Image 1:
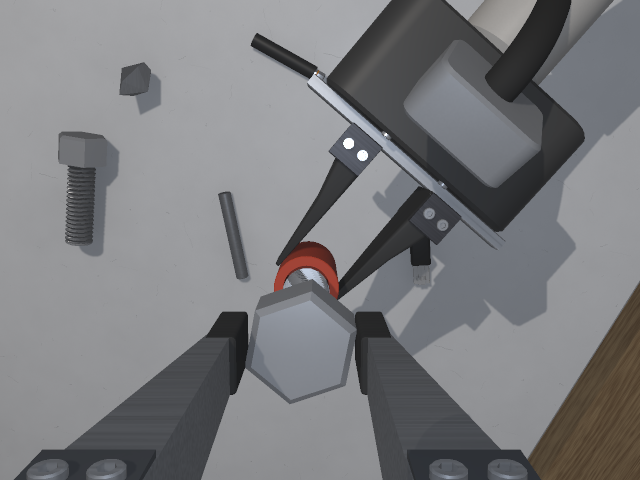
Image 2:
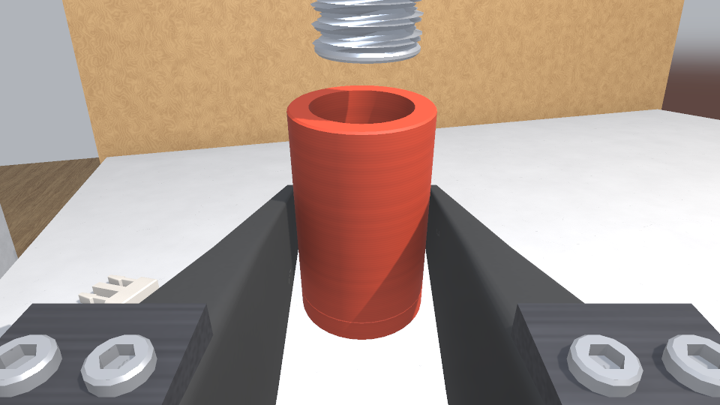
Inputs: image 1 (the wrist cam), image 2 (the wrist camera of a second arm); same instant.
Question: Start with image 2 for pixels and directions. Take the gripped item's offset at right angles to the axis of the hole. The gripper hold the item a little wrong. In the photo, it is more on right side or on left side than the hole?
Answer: Right side
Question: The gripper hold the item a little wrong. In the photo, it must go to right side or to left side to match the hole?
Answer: Left side
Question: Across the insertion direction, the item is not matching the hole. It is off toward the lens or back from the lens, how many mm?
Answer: Toward the lens, 1.5 mm.
